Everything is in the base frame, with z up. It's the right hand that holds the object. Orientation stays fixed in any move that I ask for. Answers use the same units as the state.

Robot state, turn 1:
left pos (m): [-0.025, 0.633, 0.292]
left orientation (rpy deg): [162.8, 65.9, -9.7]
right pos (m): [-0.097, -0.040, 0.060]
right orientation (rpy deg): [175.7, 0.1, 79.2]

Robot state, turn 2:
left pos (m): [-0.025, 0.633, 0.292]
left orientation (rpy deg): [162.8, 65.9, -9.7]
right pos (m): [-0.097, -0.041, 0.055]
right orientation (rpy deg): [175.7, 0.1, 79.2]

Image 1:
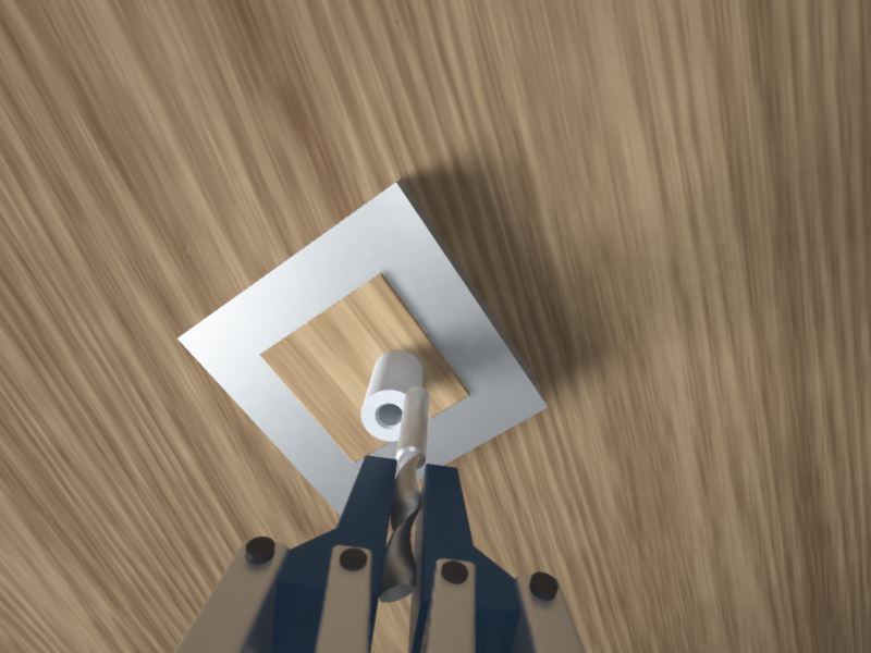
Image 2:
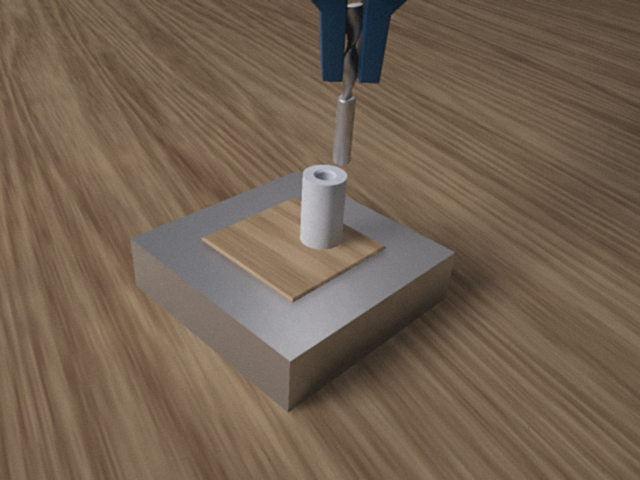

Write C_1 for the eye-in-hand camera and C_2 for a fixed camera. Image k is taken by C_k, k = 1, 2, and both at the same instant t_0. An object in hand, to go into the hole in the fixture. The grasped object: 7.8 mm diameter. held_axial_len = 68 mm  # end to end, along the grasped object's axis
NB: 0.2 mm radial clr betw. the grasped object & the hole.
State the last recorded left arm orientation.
[162.8, 65.9, -9.7]

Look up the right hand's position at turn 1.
[-0.097, -0.040, 0.060]

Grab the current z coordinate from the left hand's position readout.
0.292

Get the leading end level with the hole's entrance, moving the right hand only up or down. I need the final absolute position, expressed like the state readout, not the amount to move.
[-0.097, -0.041, 0.053]

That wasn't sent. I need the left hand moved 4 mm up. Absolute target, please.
[-0.025, 0.633, 0.296]
